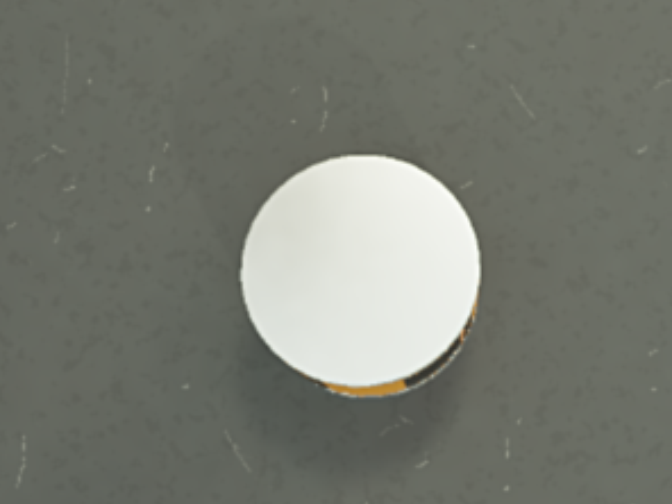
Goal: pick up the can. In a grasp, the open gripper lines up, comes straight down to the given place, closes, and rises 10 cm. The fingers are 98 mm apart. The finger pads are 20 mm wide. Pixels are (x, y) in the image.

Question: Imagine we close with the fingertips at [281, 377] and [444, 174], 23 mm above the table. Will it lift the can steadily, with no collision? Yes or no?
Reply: Yes
